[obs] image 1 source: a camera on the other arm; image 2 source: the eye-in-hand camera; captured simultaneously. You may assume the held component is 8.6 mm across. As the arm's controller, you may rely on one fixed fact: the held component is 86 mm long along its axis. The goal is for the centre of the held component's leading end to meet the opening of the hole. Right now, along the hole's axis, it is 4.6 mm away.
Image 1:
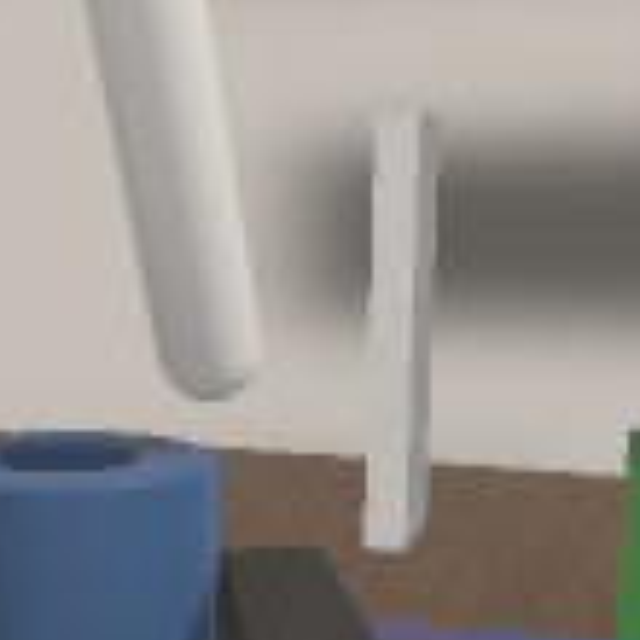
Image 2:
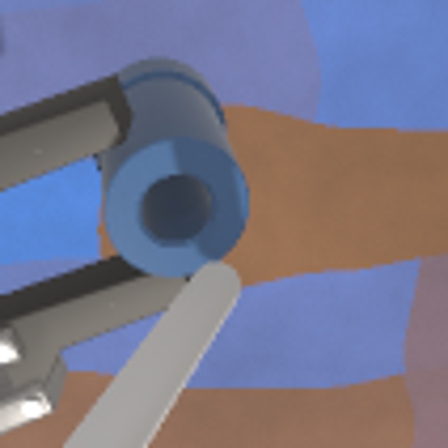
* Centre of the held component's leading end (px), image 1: (217, 394)
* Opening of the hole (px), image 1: (62, 455)
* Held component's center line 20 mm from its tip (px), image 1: (175, 171)
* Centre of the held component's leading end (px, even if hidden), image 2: (221, 278)
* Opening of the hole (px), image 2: (176, 210)
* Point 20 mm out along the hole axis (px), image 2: (188, 258)
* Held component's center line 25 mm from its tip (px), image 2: (182, 335)
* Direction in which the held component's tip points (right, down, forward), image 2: [0.39, -0.45, 0.81]
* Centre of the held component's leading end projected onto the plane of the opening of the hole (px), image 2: (218, 267)
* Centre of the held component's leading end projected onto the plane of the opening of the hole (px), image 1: (216, 447)
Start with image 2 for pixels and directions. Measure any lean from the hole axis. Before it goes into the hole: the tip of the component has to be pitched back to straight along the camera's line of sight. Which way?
Toward the lens
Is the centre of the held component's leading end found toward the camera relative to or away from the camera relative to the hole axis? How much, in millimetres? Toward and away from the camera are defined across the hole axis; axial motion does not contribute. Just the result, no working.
13 mm away
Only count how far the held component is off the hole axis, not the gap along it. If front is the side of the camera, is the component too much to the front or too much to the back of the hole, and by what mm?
Too much to the back, 13 mm.
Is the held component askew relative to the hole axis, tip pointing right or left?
Right
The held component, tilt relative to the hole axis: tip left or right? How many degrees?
20° right
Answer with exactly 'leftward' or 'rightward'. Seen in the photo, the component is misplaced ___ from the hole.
rightward
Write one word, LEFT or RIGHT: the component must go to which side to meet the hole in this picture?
LEFT
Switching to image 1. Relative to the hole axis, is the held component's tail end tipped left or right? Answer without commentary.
Left
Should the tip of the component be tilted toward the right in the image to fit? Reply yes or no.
no
